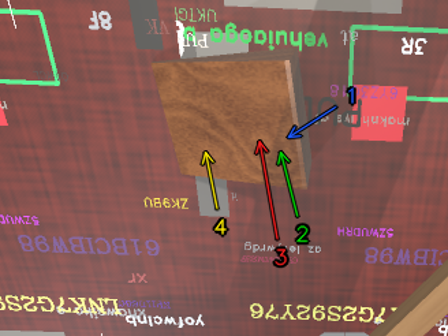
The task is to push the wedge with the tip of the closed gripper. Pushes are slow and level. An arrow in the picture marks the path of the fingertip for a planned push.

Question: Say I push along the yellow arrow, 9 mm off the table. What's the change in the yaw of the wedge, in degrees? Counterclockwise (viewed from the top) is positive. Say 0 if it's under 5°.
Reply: -14
